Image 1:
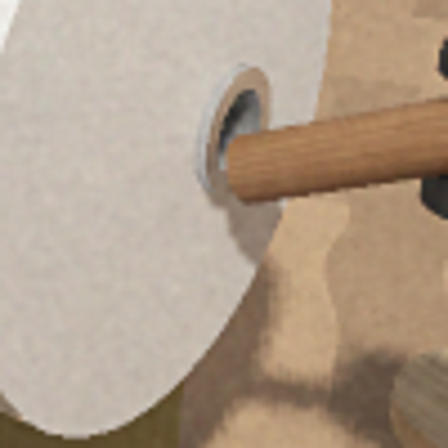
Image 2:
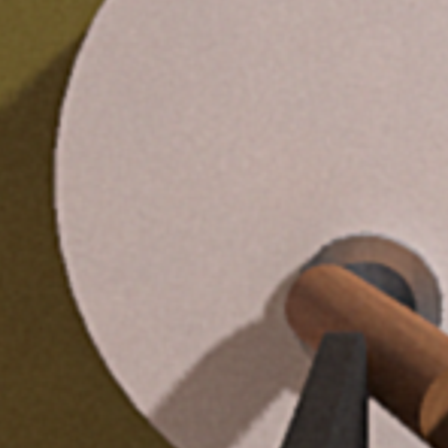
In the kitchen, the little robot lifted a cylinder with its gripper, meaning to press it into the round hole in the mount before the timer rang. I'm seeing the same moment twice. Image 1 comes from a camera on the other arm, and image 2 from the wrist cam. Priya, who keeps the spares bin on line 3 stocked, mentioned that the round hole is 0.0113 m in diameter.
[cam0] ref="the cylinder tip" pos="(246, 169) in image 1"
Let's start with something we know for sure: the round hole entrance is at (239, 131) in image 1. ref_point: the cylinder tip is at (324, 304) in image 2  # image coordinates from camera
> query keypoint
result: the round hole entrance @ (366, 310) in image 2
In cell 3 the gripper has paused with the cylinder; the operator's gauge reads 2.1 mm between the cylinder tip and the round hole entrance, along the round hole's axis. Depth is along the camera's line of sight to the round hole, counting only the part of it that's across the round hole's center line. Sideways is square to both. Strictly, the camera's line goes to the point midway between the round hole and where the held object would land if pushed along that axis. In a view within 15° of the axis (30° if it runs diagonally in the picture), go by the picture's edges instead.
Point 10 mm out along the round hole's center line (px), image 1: (308, 152)
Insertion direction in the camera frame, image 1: [-0.83, -0.22, 0.51]
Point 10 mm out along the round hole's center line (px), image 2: (356, 335)
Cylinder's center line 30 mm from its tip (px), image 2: (426, 379)
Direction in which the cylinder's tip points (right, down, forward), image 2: [-0.42, -0.12, 0.90]
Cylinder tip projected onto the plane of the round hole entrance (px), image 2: (326, 300)
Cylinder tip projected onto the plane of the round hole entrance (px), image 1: (232, 165)
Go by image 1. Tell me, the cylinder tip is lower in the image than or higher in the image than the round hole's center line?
Lower
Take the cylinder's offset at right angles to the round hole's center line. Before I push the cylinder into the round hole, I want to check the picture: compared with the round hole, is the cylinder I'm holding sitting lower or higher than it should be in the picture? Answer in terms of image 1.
lower
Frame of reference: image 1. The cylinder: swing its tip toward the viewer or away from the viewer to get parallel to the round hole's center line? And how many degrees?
Toward, 11°
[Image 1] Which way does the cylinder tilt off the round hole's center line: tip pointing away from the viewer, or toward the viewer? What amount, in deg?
Away, 11°
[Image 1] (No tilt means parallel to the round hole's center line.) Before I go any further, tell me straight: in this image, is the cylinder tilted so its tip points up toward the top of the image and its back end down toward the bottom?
No
